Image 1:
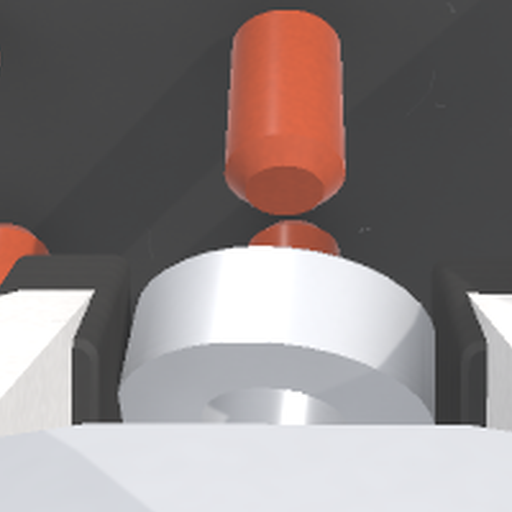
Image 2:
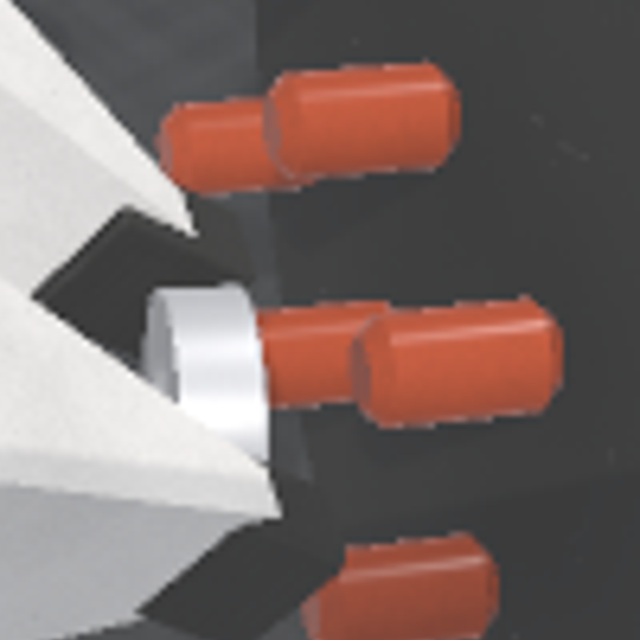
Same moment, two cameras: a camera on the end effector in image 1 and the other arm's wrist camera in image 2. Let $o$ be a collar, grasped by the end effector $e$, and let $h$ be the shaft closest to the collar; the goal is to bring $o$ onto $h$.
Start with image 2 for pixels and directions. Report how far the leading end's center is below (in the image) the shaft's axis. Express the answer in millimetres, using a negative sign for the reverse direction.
3
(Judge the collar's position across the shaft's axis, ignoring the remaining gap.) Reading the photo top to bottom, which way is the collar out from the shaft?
Toward the bottom
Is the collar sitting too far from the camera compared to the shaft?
Yes
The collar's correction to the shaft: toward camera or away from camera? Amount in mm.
Toward camera, 4 mm.
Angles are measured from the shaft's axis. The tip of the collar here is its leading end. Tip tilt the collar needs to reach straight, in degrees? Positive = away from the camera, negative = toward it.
+5°
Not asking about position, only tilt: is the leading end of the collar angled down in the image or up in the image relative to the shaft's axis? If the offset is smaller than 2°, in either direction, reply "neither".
down
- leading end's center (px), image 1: (285, 330)
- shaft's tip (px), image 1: (284, 191)
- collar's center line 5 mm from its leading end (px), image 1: (279, 385)
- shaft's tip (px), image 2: (359, 373)
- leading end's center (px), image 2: (245, 419)
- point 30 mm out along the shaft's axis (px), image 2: (59, 402)
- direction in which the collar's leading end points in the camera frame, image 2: [1.00, -0.04, -0.01]
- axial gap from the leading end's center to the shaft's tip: 11 mm
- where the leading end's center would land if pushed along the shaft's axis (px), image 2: (352, 408)
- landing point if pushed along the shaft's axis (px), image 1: (286, 223)
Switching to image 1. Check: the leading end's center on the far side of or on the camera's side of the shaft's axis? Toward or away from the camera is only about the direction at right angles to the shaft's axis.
far side
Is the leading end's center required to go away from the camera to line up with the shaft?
no
